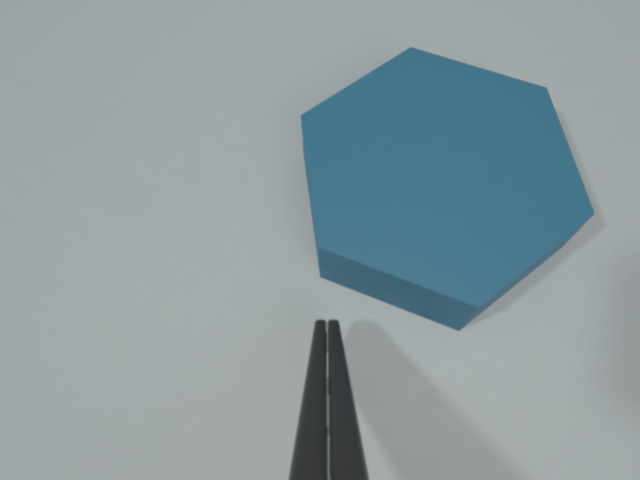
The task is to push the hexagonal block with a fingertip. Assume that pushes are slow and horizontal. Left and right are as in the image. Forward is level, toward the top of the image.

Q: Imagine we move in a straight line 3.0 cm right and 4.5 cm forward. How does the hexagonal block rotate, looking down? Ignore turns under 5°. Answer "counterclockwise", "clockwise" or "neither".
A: neither
